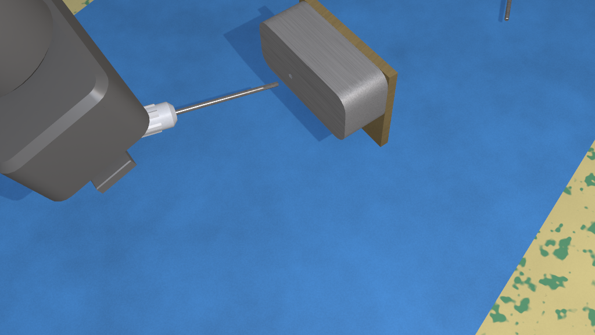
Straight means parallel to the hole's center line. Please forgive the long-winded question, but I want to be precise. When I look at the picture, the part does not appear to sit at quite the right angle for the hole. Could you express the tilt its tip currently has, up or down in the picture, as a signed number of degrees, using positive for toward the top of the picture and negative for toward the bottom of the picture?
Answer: -12.9°

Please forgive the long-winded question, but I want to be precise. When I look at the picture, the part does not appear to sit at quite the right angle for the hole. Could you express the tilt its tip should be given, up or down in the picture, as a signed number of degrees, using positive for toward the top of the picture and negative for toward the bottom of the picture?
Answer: +12.9°

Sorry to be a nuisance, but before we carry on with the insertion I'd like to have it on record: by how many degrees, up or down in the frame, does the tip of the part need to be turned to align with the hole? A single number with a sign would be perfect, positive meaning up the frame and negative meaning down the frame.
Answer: +12.9°

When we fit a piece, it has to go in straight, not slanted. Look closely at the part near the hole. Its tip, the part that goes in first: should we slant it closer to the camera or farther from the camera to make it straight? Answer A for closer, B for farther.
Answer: B

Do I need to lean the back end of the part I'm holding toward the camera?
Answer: Yes.

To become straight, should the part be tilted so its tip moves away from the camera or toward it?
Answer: It should be tilted so its tip moves away from the camera.
